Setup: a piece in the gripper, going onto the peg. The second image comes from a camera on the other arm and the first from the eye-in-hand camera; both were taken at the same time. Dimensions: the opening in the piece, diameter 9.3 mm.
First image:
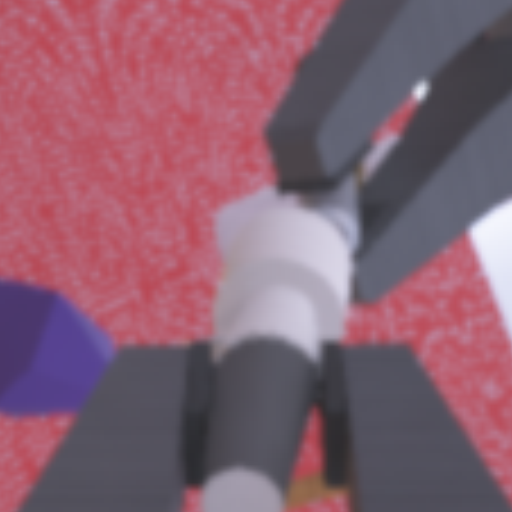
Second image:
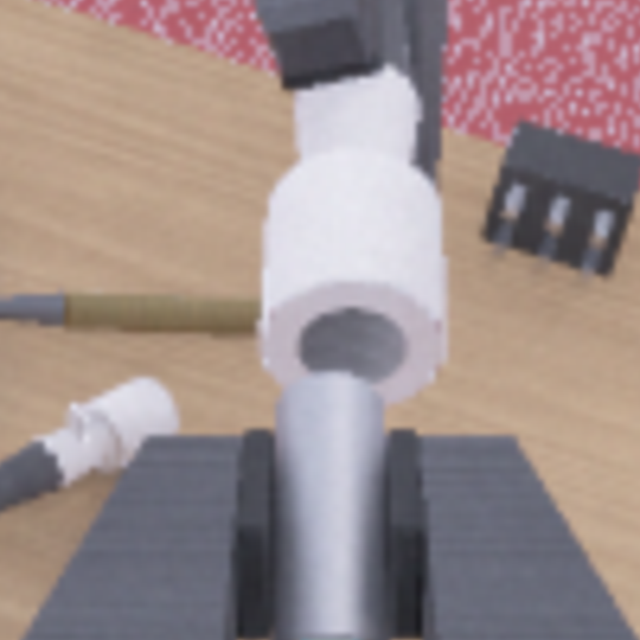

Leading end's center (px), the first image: (289, 263)
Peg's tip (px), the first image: (326, 240)
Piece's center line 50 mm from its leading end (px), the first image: (248, 468)
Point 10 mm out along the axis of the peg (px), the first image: (326, 270)
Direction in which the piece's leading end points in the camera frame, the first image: [0.09, -0.36, 0.93]
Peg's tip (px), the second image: (330, 398)
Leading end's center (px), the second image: (352, 348)
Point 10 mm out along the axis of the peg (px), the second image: (330, 306)
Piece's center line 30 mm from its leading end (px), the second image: (356, 125)
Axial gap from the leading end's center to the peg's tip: 9 mm
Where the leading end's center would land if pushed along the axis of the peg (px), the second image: (353, 434)
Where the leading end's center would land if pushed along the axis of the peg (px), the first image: (290, 235)
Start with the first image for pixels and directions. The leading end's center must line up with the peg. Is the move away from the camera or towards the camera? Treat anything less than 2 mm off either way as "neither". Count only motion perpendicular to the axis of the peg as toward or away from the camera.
neither
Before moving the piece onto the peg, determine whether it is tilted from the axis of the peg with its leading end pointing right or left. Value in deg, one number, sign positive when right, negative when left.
3
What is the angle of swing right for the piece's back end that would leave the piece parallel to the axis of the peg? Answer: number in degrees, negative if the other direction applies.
3
